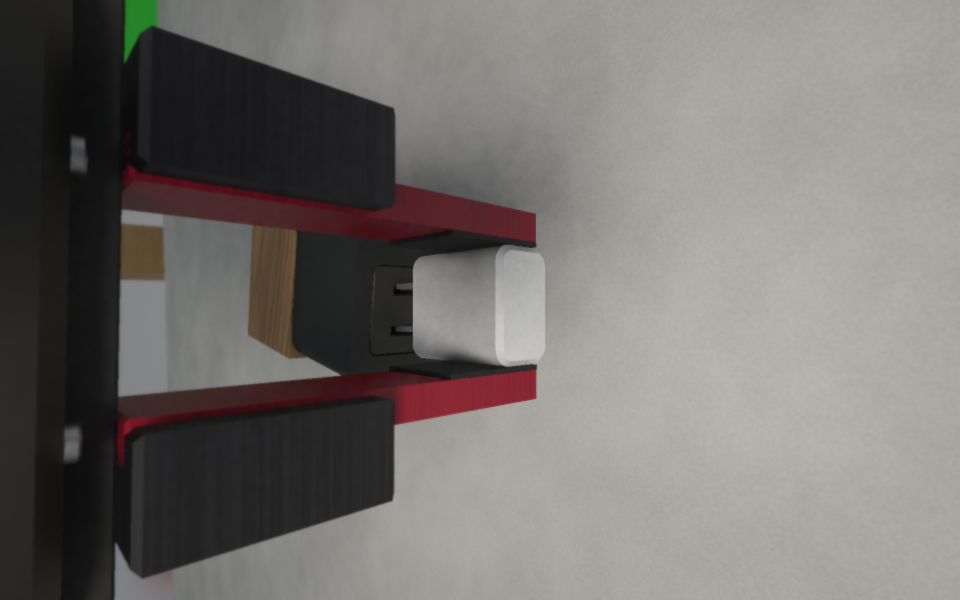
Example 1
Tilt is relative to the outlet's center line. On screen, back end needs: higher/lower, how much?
Lower, 9°

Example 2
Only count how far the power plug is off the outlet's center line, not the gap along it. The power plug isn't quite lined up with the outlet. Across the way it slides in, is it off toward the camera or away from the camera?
toward

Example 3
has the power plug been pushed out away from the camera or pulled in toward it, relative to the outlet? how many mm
pulled in toward the camera, 1.6 mm

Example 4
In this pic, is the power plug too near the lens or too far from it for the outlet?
Too near

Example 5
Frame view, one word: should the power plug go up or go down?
down

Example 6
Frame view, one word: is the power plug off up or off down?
up
